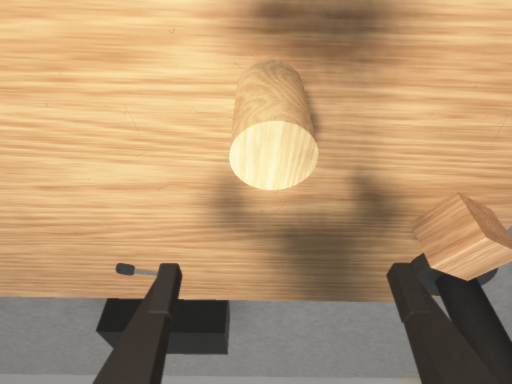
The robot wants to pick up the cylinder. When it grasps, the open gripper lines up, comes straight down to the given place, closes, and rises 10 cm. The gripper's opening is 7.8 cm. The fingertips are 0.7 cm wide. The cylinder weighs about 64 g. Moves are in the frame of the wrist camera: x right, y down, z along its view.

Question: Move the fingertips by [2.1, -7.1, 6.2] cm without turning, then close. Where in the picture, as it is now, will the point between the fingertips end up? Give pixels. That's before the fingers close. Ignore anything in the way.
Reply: [310, 119]

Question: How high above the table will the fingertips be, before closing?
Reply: 3.4 cm

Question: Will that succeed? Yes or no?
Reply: No
